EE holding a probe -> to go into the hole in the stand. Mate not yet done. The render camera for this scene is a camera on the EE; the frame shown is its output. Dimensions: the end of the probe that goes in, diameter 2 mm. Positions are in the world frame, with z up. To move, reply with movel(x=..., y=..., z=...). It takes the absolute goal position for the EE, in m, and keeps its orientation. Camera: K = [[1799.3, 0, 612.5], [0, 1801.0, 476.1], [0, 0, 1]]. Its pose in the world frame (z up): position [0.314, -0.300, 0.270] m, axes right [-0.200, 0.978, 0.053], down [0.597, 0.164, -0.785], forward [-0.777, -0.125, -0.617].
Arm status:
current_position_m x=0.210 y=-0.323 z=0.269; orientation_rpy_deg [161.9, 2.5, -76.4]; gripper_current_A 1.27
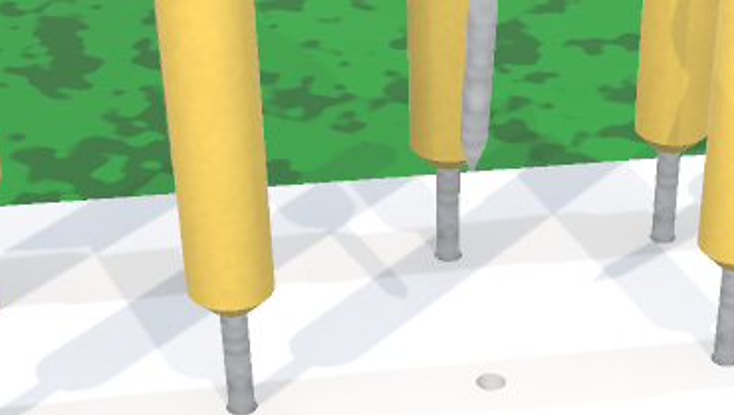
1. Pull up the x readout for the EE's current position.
0.210
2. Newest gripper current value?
1.27 A
